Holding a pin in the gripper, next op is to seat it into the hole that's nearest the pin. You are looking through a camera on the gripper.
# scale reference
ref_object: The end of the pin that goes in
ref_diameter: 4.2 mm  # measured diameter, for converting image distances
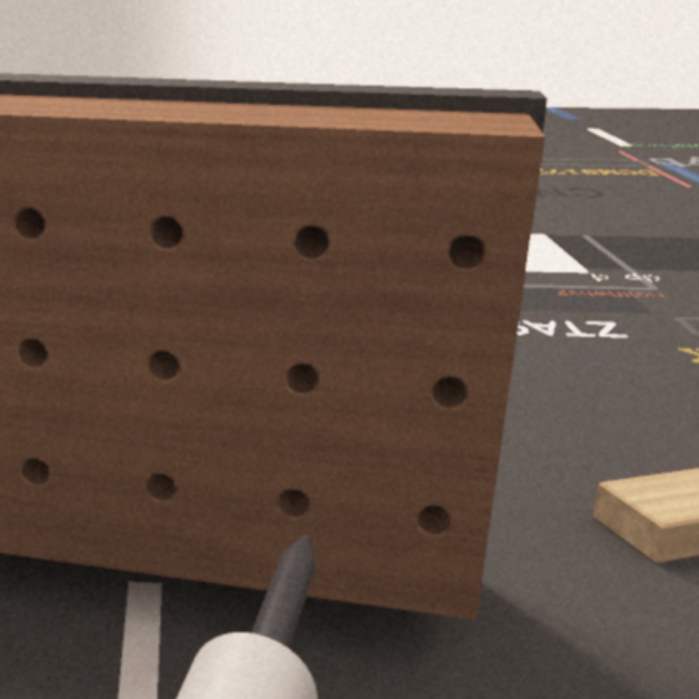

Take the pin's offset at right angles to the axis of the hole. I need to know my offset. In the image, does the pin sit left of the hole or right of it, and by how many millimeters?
Right of it, 4.5 mm

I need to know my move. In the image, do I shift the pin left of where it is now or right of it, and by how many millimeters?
Left of it, 4.5 mm

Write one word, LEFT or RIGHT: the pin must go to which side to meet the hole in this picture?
LEFT

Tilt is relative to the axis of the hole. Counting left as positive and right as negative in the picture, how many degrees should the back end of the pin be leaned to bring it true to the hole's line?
-6°

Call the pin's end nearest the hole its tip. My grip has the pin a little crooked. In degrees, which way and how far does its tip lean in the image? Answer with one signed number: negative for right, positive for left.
-6°
